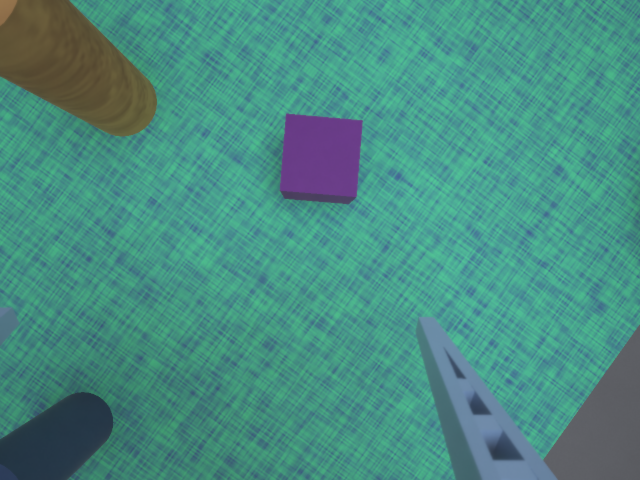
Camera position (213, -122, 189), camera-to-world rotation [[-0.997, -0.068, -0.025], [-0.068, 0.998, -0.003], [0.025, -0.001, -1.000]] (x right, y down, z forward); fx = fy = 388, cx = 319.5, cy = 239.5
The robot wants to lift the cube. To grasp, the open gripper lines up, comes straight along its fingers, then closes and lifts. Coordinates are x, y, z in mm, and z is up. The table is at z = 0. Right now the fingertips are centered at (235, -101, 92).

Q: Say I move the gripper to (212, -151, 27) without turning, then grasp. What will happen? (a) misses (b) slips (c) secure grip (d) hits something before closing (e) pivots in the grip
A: c
